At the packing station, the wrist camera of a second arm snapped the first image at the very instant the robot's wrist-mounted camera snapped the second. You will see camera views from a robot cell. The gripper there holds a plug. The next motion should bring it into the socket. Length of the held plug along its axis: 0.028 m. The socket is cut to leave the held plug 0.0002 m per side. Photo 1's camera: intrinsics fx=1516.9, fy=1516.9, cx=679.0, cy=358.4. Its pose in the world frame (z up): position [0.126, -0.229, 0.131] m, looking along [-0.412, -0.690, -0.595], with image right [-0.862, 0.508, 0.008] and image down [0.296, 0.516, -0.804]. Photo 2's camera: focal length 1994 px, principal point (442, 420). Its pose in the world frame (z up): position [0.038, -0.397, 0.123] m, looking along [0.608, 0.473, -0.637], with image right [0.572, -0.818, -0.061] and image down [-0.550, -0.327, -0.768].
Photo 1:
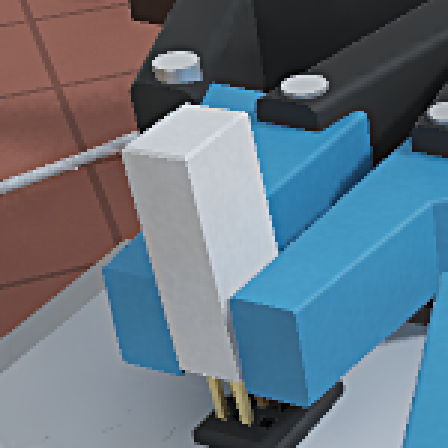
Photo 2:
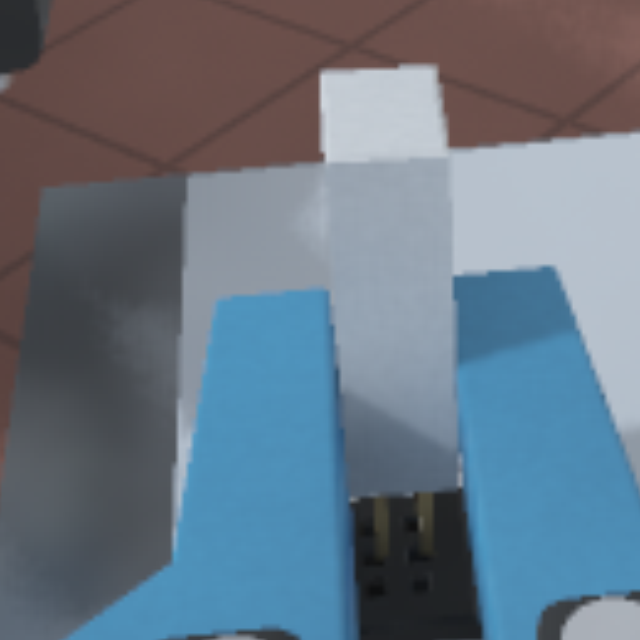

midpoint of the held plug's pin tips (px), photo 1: (251, 402)
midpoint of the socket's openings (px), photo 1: (268, 402)
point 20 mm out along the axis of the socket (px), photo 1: (232, 216)
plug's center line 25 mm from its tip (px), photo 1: (192, 158)
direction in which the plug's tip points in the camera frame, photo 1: [0.03, 0.81, 0.59]
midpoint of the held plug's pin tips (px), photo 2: (402, 521)
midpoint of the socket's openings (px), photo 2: (395, 555)
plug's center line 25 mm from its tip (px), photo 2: (384, 155)
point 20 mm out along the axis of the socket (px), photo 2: (366, 275)
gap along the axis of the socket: 1.1 mm
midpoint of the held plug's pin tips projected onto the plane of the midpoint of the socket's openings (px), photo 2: (403, 535)
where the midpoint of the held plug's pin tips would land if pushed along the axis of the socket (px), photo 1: (253, 411)

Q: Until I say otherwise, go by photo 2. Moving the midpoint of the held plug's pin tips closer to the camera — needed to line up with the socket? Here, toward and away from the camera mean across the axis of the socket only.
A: yes

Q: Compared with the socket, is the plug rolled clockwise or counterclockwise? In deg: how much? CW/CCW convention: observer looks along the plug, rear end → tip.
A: 0.0 deg
